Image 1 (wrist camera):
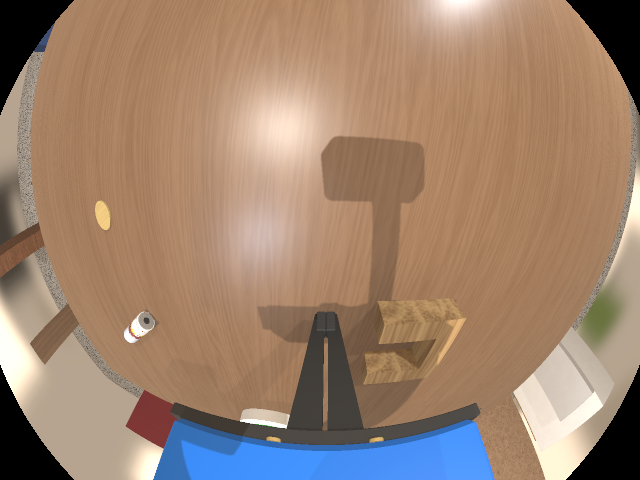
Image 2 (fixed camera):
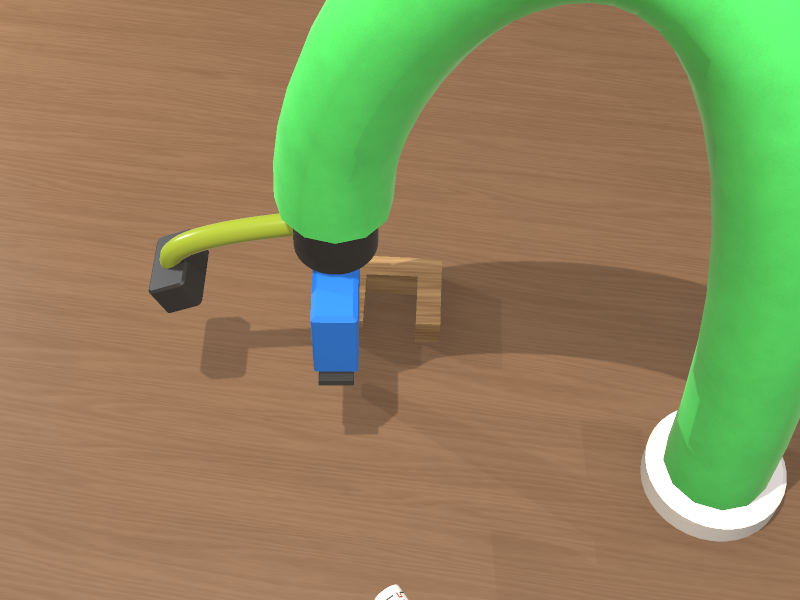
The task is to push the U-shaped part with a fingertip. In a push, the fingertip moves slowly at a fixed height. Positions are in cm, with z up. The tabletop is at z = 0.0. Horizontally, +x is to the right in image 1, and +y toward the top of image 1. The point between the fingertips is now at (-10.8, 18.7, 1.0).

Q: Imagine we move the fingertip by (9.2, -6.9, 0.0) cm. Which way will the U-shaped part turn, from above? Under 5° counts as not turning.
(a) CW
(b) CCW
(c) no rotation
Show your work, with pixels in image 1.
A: The push goes from (325, 315) to (429, 365).
In image 1, it goes mostly right.
The center of mass is at (414, 345).
The push's line passes below the center of mass.
Pushing right, below the center of mass, turns it counterclockwise.
Answer: b

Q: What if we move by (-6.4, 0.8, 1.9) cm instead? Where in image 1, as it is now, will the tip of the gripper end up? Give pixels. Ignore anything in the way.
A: (210, 319)

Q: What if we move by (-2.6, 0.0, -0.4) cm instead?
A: (282, 309)

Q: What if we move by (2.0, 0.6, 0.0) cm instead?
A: (359, 307)
